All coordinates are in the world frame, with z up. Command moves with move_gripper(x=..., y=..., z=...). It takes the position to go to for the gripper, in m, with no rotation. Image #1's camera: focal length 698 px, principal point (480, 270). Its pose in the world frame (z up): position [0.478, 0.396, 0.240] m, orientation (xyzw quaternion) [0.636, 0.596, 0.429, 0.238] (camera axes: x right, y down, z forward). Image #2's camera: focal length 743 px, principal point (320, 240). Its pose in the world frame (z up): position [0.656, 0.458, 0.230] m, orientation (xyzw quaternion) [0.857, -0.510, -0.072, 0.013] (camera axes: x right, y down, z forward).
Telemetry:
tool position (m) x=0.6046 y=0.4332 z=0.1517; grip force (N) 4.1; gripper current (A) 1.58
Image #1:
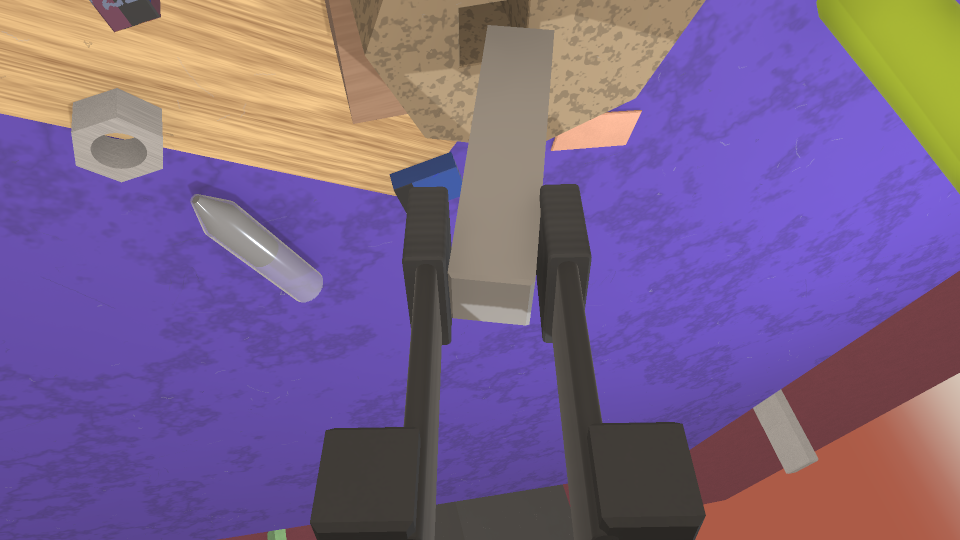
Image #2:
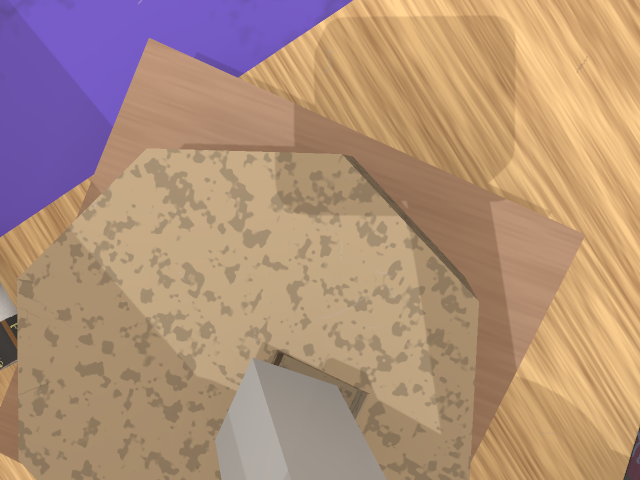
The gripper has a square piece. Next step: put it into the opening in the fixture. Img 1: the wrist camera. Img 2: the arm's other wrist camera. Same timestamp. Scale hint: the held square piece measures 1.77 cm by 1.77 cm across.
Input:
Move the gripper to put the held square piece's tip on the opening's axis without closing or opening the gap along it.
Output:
move_gripper(x=0.6033, y=0.4278, z=0.1517)
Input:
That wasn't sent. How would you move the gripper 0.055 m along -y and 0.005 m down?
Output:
move_gripper(x=0.6046, y=0.3782, z=0.1467)
